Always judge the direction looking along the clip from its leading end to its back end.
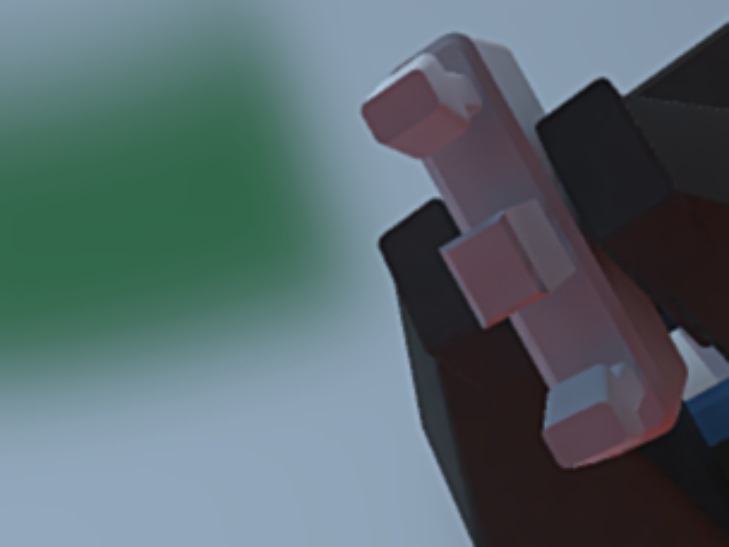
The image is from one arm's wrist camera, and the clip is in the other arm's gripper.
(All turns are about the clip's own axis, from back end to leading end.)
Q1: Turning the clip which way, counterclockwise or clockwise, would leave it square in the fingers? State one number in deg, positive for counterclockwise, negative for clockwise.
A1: 4
